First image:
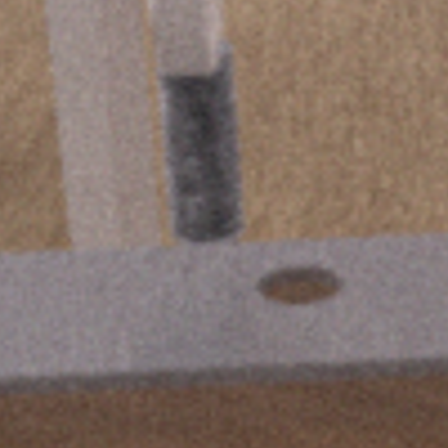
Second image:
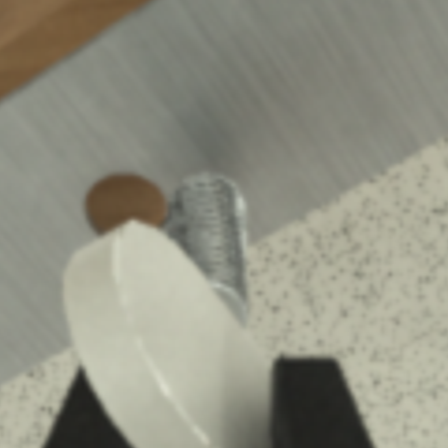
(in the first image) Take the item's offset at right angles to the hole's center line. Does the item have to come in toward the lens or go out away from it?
in
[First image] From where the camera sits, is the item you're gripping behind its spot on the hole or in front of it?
Behind
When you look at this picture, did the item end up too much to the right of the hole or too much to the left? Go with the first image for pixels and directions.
left
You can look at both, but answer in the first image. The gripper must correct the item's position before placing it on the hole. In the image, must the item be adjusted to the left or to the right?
To the right
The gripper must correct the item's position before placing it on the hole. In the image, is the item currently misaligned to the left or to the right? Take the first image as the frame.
To the left
